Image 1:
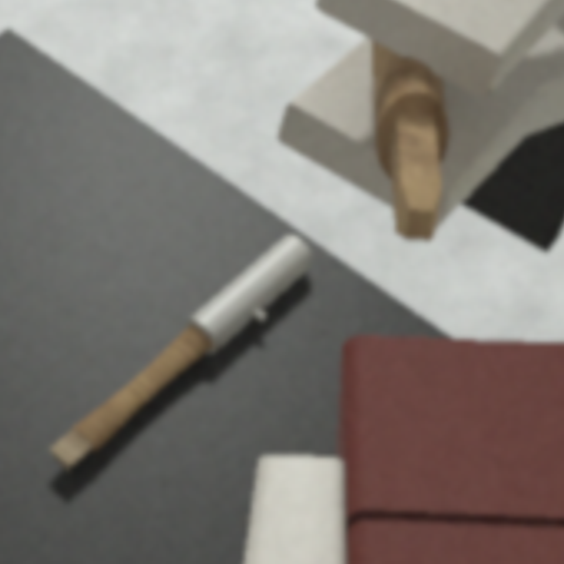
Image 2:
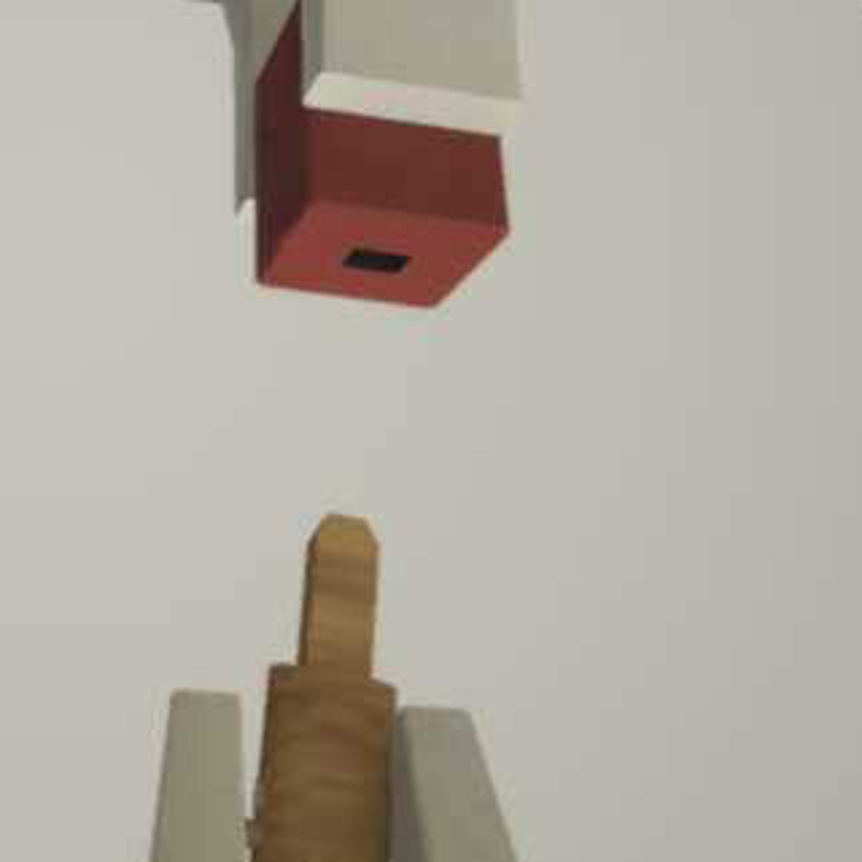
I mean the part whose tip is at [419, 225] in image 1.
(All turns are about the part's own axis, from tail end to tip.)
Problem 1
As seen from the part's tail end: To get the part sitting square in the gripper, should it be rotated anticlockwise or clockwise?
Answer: anticlockwise
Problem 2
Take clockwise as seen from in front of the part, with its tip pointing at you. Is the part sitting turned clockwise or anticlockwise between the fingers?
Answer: anticlockwise
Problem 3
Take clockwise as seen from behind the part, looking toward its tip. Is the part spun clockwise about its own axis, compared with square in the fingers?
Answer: yes
